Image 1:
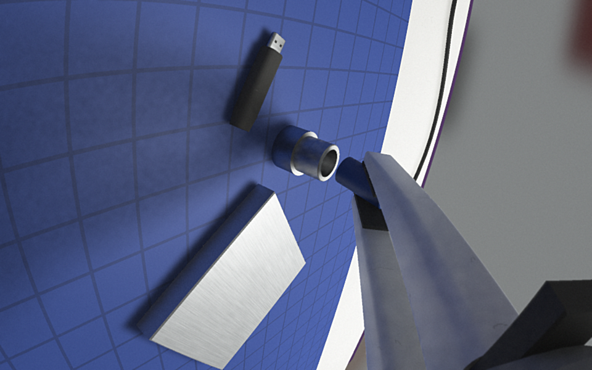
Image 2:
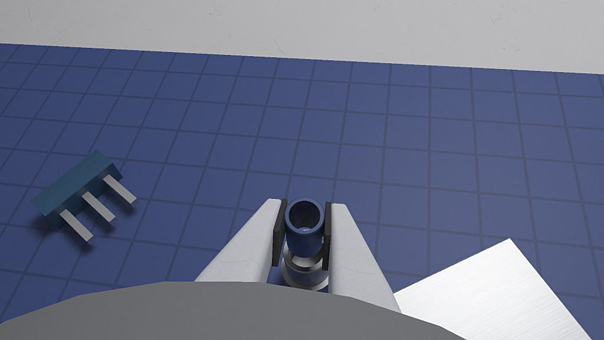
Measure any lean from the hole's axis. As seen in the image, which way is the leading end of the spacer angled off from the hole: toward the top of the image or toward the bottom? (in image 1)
top

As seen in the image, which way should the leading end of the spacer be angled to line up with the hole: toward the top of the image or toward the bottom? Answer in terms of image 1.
bottom

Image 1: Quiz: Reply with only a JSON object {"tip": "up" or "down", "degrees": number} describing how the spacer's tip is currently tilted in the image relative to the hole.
{"tip": "up", "degrees": 8}

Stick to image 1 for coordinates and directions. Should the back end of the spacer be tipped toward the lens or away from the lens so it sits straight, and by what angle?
Away from the lens, 5°
